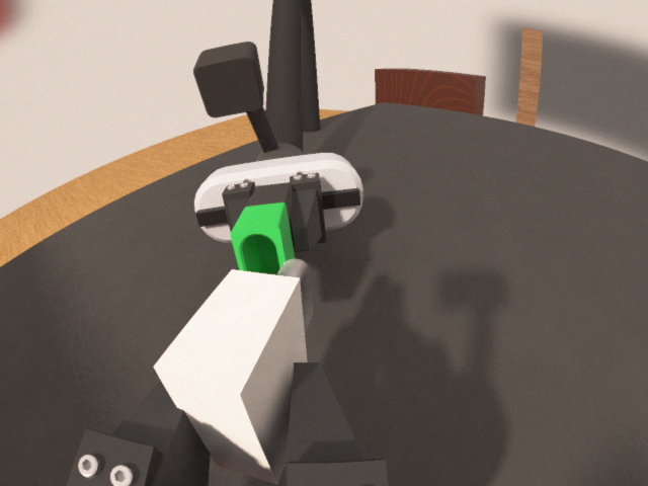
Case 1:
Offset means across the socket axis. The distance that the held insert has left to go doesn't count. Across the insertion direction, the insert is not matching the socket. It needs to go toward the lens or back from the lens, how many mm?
Back from the lens, 4.9 mm.
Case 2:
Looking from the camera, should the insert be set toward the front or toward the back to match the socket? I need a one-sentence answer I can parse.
It should be set toward the back.
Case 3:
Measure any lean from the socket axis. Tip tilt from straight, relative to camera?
3.9° toward the camera.
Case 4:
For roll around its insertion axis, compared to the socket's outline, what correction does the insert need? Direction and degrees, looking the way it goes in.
Counterclockwise 4.2°
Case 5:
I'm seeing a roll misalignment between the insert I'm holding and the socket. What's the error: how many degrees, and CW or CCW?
4.2° CW
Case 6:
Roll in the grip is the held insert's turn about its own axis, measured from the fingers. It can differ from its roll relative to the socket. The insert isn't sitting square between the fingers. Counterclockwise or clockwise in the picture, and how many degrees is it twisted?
Counterclockwise, 2.4°
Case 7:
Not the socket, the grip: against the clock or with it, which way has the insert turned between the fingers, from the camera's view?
against
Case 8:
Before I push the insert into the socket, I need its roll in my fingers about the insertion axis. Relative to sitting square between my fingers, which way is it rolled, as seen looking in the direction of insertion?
Counterclockwise
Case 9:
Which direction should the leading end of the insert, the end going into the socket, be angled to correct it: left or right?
left
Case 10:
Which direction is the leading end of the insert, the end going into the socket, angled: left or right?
right
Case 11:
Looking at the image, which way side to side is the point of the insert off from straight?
Right
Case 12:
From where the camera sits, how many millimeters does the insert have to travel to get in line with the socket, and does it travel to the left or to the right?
15.4 mm, to the left
